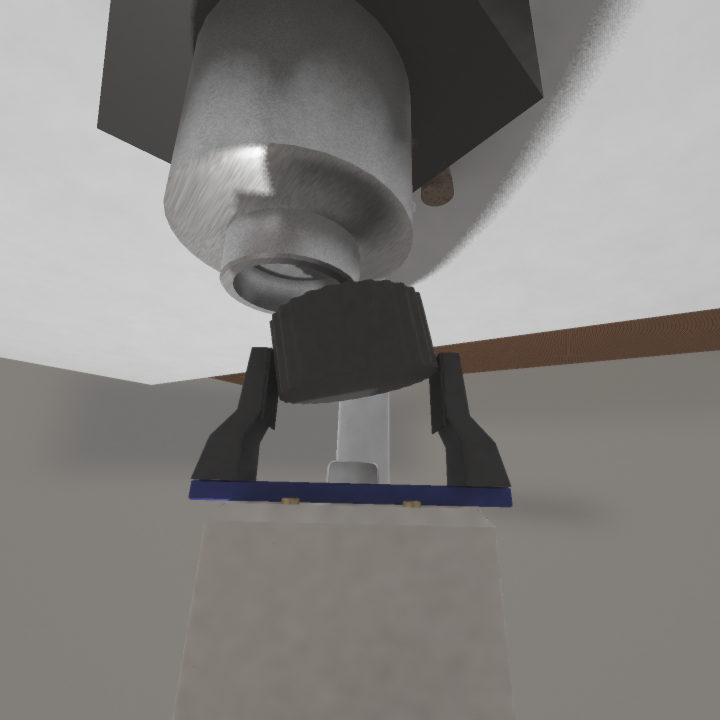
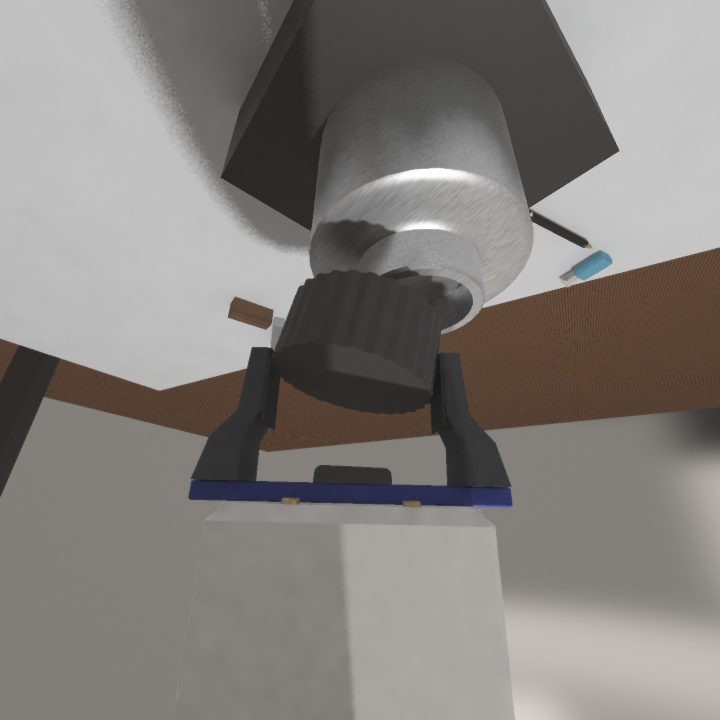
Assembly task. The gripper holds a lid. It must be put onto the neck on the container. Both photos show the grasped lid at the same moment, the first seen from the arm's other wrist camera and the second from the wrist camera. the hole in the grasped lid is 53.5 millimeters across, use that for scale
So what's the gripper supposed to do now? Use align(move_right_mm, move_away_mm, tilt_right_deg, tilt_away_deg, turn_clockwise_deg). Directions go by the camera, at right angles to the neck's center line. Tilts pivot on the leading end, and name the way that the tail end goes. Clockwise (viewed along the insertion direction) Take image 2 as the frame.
align(21.4, 5.2, 12, 2, 0)
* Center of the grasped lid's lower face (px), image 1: [346, 317]
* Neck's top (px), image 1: [291, 293]
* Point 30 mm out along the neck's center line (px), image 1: [284, 368]
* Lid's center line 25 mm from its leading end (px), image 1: [358, 379]
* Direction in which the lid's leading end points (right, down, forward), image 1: [-0.18, -0.95, 0.25]
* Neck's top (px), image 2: [419, 308]
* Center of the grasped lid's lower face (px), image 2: [366, 321]
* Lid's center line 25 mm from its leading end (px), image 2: [351, 377]
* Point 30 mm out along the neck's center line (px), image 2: [423, 375]
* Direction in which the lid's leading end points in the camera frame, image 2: [0.22, -0.87, 0.43]
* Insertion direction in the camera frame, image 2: [0.02, -0.90, 0.43]
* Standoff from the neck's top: 8.2 mm
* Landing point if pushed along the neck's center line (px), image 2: [366, 303]
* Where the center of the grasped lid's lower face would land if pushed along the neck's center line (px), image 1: [347, 297]
